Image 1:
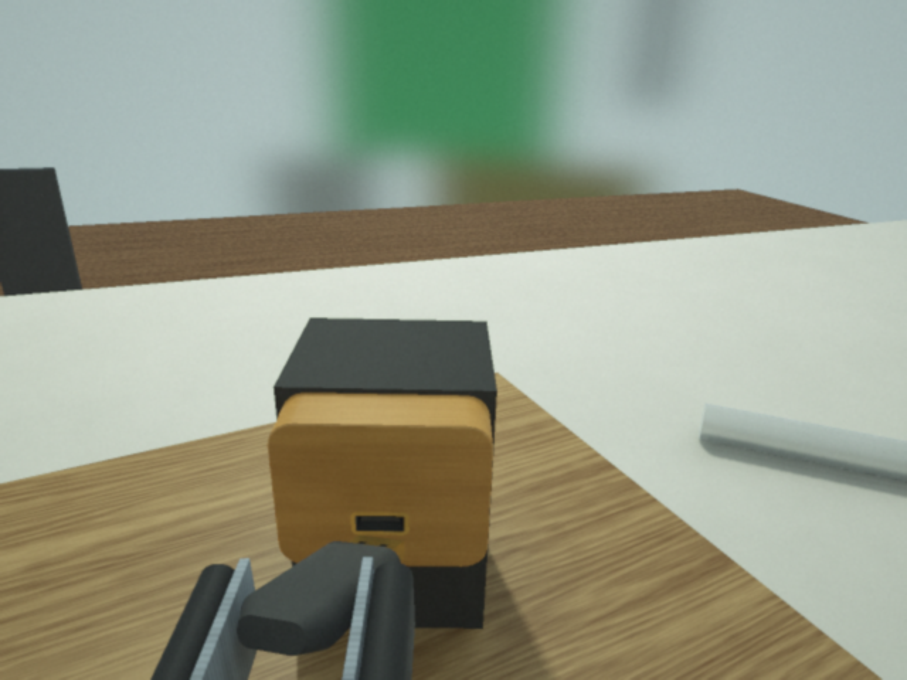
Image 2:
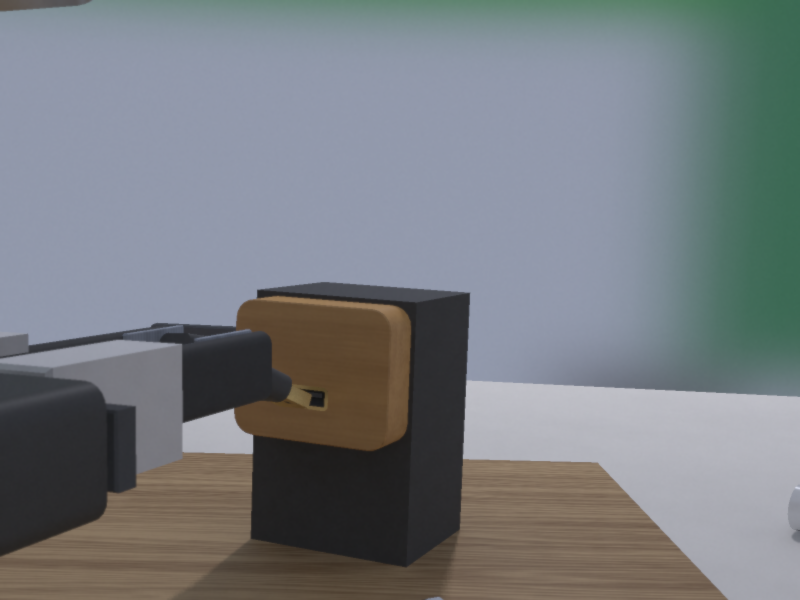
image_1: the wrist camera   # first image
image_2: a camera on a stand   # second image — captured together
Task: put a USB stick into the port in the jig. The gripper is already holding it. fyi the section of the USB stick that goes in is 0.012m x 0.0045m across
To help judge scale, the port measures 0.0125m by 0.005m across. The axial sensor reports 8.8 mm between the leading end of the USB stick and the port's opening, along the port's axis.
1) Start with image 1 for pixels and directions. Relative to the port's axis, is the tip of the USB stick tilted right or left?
right

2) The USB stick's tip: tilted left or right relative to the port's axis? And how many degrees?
right, 18°

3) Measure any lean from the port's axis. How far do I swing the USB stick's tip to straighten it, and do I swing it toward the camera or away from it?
24°, toward the camera

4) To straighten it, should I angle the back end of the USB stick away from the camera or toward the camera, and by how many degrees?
Away from the camera, 24 degrees

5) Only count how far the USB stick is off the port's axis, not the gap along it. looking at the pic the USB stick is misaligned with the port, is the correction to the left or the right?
to the left

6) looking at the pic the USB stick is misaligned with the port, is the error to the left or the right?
to the right

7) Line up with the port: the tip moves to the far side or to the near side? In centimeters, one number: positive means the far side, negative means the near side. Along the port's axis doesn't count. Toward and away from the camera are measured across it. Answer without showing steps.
0.06

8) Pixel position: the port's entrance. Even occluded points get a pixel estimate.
[380, 523]

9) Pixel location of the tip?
[381, 546]

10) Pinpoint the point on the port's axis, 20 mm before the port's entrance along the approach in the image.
[371, 583]

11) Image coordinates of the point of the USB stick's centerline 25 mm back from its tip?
[337, 582]

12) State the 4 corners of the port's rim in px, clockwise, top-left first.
[354, 515], [404, 516], [404, 531], [355, 531]

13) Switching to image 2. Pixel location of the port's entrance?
[306, 397]

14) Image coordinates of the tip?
[296, 400]

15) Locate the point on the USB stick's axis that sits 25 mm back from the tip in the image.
[239, 373]

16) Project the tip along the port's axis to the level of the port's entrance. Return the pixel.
[310, 396]

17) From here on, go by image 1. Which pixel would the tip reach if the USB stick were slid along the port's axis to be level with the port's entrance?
[384, 522]
